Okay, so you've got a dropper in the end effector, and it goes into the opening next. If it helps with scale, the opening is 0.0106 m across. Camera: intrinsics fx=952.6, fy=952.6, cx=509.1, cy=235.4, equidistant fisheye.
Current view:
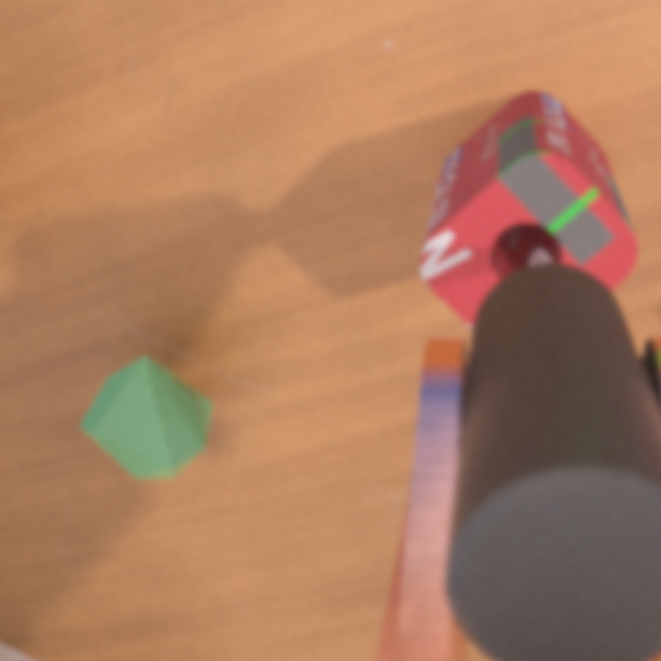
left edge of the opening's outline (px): (490, 259)
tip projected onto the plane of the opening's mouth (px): (539, 252)

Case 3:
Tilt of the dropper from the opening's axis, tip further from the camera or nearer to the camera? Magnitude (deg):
7° further
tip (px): (539, 255)
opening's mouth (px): (526, 256)
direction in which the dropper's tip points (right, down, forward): [0.00, -0.23, 0.97]
